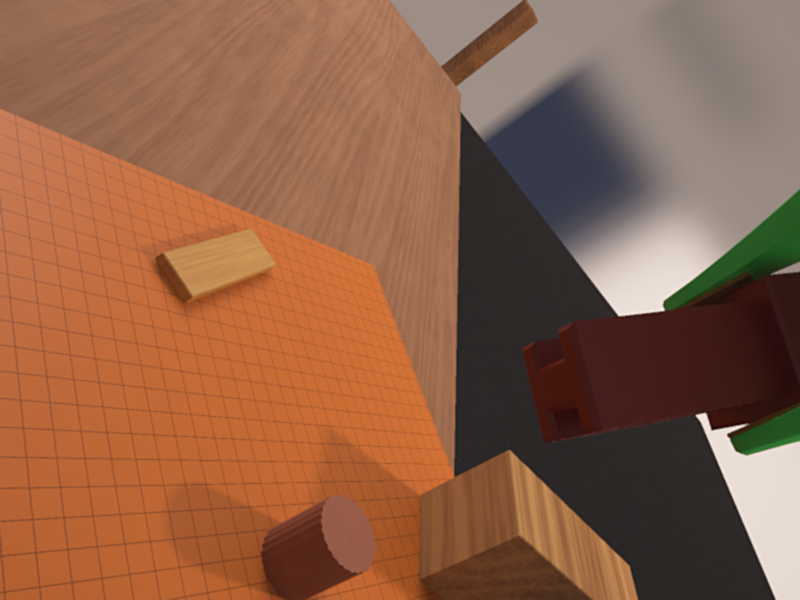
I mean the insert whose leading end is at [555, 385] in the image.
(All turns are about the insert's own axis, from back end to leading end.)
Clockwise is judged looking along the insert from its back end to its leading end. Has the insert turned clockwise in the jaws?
no

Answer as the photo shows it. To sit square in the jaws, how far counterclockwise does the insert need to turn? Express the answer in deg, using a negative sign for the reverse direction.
+18

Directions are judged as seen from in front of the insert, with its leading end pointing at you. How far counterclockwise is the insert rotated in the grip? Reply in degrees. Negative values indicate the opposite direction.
-18
